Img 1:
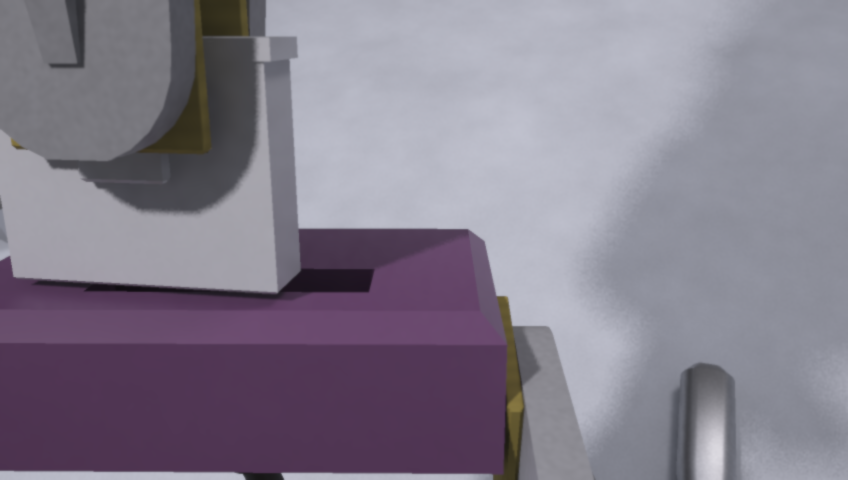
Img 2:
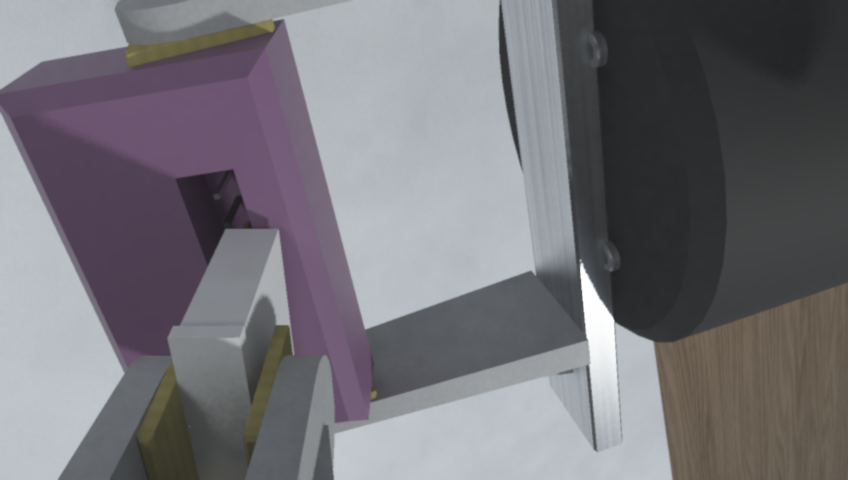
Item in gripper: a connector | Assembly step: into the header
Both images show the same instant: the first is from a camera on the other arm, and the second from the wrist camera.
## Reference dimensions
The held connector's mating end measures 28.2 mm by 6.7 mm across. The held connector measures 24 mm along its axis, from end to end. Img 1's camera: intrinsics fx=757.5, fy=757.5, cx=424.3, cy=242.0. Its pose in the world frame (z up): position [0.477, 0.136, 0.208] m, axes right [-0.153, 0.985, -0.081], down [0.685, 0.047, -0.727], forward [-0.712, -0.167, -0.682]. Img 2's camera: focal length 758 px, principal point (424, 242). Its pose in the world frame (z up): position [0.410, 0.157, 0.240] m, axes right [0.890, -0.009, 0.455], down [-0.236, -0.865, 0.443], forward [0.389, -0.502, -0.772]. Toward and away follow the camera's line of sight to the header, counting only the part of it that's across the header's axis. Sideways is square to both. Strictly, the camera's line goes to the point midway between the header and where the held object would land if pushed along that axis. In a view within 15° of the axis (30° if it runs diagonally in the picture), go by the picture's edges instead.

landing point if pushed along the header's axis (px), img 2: (266, 313)
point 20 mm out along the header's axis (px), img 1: (220, 87)
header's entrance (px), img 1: (235, 279)
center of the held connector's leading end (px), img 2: (265, 318)
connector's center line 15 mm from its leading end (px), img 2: (242, 392)
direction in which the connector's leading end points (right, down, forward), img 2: [0.00, -0.50, 0.86]
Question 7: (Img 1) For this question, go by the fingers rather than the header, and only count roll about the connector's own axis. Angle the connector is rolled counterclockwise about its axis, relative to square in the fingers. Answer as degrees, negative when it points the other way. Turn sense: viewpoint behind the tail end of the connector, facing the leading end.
0
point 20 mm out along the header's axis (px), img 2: (199, 368)
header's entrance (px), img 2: (238, 271)
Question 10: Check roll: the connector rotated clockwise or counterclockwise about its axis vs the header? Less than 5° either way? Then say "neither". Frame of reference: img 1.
clockwise
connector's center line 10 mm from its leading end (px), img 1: (148, 181)
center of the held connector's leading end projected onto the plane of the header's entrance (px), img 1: (160, 285)
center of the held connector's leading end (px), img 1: (159, 276)
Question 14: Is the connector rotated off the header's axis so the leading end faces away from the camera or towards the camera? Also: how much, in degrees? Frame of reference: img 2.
0°
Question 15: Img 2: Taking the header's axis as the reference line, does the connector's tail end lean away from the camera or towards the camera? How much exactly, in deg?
0°
